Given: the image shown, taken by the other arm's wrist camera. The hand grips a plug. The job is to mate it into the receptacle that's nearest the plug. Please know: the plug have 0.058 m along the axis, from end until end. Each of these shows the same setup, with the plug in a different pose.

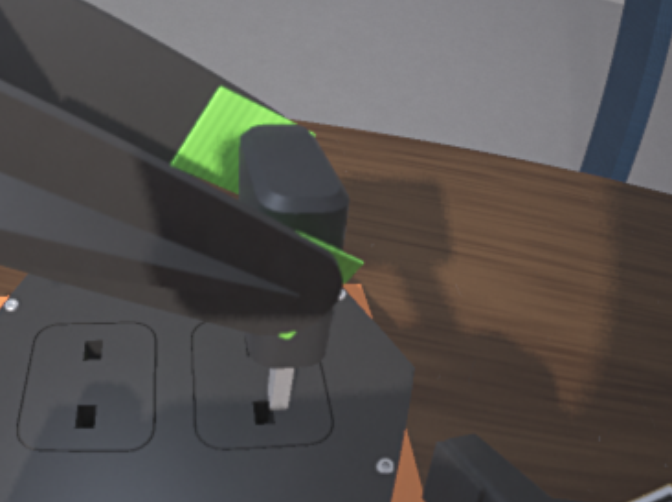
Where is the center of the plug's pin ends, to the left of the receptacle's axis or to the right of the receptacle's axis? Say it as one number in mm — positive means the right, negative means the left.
+2.8
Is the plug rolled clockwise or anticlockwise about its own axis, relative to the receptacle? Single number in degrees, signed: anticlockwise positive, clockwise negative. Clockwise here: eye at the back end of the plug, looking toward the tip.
0.0
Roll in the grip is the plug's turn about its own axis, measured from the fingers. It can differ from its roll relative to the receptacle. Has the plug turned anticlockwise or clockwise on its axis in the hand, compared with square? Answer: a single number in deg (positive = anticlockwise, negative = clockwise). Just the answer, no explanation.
0.0
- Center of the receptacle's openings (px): (259, 377)
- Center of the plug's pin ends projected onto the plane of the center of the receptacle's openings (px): (270, 376)

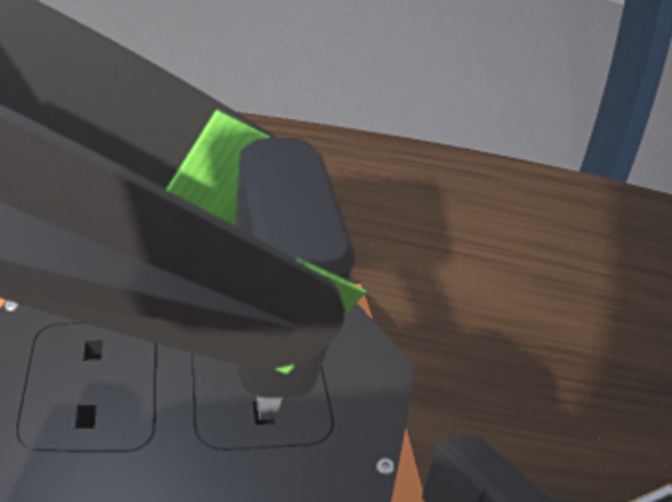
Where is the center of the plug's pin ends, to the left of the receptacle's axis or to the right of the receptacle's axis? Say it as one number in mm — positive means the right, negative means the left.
+0.4
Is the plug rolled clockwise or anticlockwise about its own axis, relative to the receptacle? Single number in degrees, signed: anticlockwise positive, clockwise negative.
0.0
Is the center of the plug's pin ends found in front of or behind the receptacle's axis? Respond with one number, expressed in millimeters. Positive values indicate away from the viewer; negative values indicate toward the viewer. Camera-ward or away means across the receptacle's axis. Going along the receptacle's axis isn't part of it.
-0.1
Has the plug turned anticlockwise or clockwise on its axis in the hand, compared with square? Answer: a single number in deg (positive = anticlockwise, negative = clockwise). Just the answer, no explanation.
+0.1
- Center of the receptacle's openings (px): (259, 377)
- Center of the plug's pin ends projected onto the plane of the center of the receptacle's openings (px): (260, 378)

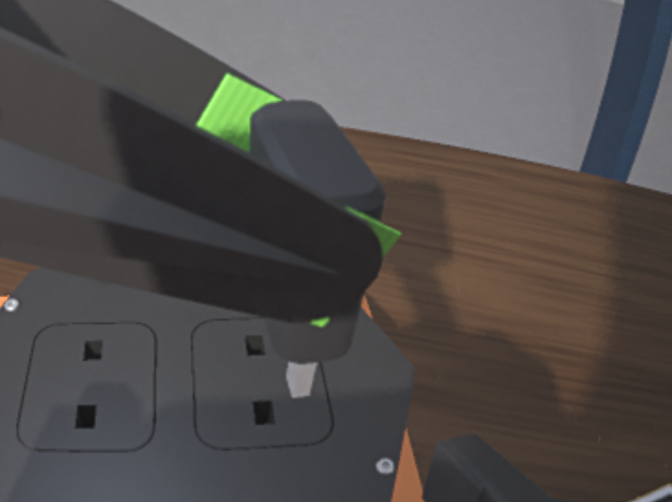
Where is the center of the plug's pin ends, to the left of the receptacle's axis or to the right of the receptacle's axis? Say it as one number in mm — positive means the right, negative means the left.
+5.7
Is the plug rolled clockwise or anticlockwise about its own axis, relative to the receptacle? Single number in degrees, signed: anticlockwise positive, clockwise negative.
+6.1
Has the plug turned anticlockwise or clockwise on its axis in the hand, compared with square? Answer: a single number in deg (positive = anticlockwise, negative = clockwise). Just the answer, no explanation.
0.0
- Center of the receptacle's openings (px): (259, 377)
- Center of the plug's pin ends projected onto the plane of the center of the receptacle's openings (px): (281, 376)

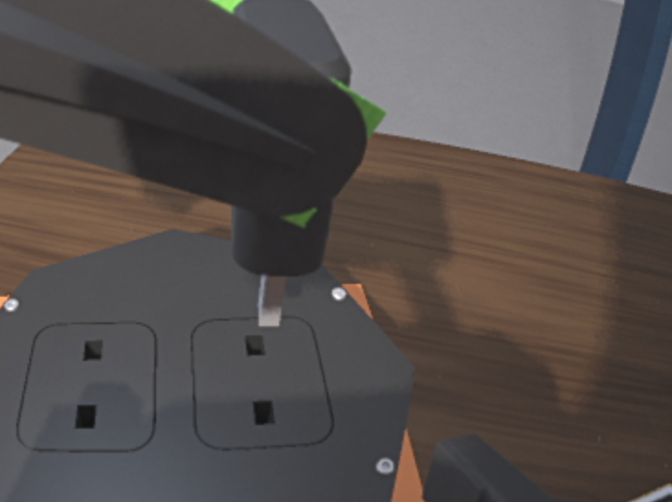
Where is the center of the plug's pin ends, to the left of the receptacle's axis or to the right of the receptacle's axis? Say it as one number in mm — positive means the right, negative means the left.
-1.2
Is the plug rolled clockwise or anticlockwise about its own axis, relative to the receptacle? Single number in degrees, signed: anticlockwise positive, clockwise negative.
-4.9
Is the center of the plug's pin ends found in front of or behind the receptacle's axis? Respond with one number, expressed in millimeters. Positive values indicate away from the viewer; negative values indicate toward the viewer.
+1.7
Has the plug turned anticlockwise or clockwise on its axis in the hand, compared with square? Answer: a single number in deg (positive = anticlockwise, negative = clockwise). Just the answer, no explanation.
-11.4
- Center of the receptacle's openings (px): (259, 377)
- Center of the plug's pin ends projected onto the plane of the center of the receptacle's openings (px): (255, 371)

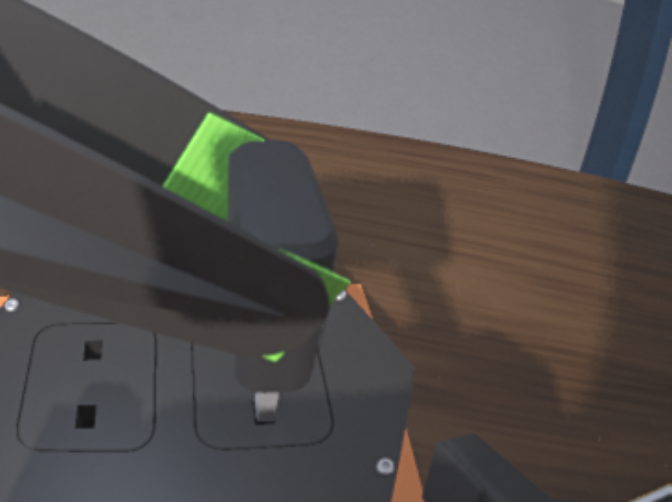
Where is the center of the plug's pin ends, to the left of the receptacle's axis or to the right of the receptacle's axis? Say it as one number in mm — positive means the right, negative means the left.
0.0
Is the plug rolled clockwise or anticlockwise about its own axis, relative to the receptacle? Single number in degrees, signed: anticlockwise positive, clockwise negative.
0.0
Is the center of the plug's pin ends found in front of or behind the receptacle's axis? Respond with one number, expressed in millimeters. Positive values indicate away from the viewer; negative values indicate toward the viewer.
0.0
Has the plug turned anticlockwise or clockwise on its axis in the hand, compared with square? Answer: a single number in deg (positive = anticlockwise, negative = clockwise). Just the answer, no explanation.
0.0
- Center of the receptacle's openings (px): (259, 377)
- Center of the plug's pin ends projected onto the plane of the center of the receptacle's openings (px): (259, 377)

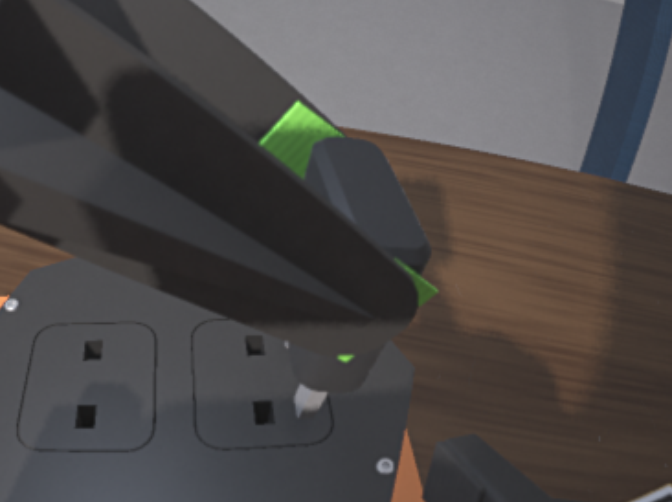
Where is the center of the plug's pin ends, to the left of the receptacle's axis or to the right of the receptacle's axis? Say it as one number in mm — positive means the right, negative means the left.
+9.4
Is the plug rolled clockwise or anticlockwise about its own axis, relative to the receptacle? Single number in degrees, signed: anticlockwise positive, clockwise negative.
0.0
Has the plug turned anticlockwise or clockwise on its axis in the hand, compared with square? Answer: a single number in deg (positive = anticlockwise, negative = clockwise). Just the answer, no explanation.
0.0
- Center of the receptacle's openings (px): (259, 377)
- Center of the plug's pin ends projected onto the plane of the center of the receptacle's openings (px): (296, 378)
